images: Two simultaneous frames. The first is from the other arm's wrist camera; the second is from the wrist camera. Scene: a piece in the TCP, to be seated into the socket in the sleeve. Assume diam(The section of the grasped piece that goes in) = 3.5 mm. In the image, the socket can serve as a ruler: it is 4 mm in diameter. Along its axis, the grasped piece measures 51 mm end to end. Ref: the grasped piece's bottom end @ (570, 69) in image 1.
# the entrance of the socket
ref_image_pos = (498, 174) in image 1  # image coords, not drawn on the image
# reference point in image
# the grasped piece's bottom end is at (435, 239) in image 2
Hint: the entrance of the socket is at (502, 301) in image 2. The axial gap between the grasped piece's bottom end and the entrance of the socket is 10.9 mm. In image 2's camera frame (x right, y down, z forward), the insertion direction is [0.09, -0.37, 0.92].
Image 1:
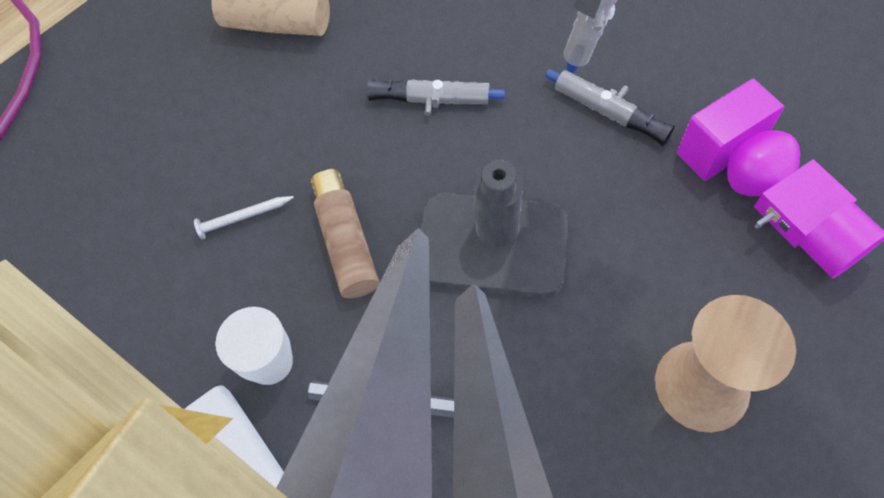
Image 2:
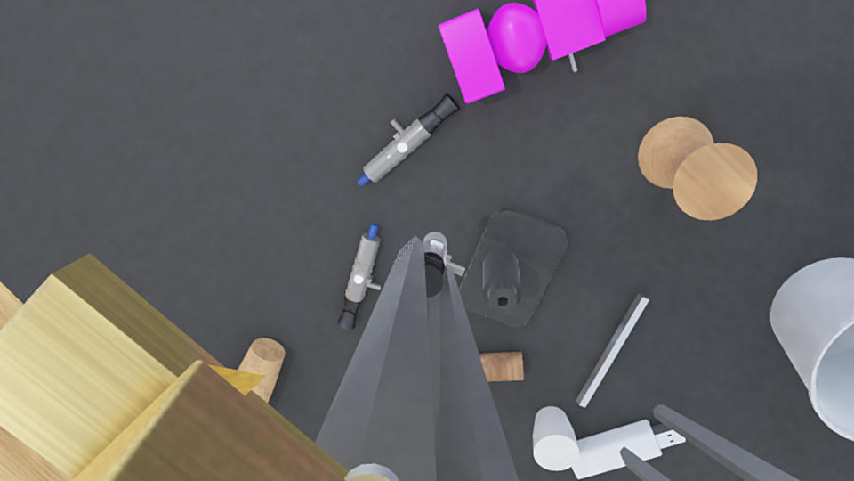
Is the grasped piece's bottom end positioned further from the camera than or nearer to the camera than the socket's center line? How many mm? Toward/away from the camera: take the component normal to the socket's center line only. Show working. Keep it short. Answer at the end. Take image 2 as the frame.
Image 2: tip at (435, 239), socket at (502, 301)
Image 1: tip at (570, 69), socket at (498, 174)
Let g be the gap along the axis, d the offset away from image 2's camera, and s the offset to the right in image 2
s ≈ -24.6 mm
In image 2 it looks -21.7 mm out along the axis: 0.47 g + 0.88 d + 0.11 s = -21.7
In image 1 it looks 31.7 mm out along the axis: 0.53 g - 0.2 d - 0.82 s = 31.7
Solving: g = 11.3 mm, d = -27.6 mm
Answer: 27.6 mm nearer
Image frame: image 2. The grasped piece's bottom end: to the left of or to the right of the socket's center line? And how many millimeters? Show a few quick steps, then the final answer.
Tip at (435, 239), socket at (502, 301)
Gap along the axis ≈ 10.9 mm
Pushed straight in, it lands at (438, 228)
Its miss has a component of 68.4 px to the left
Scale that way ≈ 2.78 px/mm
Offset = 68.4 / 2.78 = 24.6 mm
Answer: 24.6 mm left
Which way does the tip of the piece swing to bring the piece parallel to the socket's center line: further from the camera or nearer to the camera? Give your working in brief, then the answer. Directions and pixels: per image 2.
Tip at (435, 239)
50 mm back along its center line: (426, 280)
If it were straight, that would be at (420, 312)
The difference has a component of 30.2 px nearer to the camera
At about 3.52 px/mm, that's 30.2 / 3.52 = 8.6 mm
Its back end leans asin(8.6 / 50) = 10° that way, so its tip points further from the camera
Answer: Nearer
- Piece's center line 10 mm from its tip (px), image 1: (580, 46)
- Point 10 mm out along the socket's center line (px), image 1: (499, 155)
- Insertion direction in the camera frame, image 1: [0.06, 0.45, 0.89]
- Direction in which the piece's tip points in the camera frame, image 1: [-0.12, 0.45, 0.89]
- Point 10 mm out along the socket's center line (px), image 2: (503, 315)
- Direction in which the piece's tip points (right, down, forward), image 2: [0.06, -0.21, 0.98]
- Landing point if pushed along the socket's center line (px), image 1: (567, 92)
